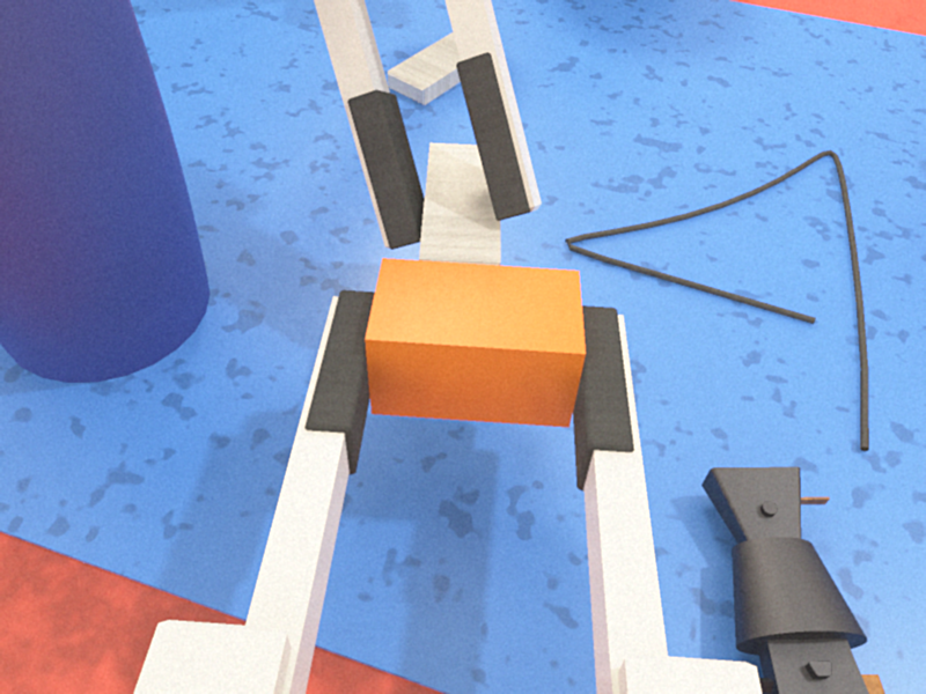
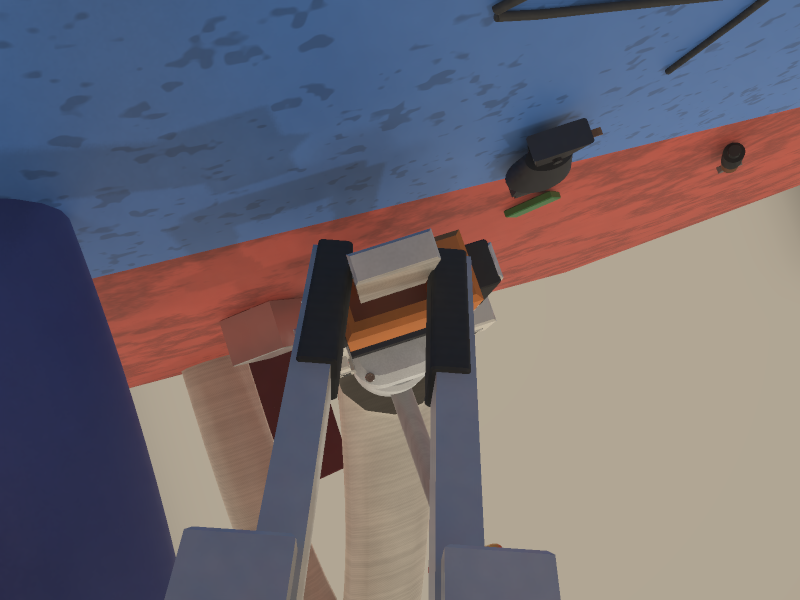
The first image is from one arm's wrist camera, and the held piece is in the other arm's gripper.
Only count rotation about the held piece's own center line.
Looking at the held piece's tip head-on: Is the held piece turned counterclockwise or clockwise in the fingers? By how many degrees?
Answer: 22° clockwise
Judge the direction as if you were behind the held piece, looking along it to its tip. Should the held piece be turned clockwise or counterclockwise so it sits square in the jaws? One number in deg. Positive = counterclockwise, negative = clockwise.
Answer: -22
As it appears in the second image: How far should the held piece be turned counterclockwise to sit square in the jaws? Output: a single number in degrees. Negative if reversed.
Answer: -22
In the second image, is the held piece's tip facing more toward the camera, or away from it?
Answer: Away
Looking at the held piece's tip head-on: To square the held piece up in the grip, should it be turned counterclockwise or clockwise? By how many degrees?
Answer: 22° counterclockwise
